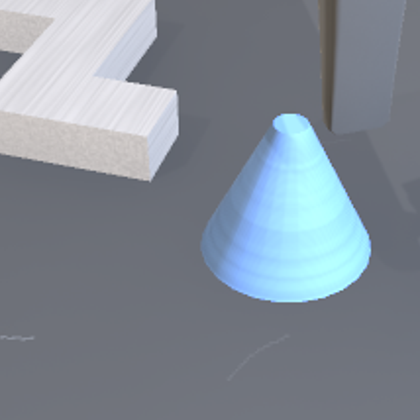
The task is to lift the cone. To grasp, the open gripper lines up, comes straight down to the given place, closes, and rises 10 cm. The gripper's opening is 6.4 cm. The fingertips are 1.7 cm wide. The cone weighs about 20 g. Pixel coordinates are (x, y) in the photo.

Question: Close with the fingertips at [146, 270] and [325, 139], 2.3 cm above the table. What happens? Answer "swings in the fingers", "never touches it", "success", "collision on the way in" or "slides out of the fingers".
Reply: success
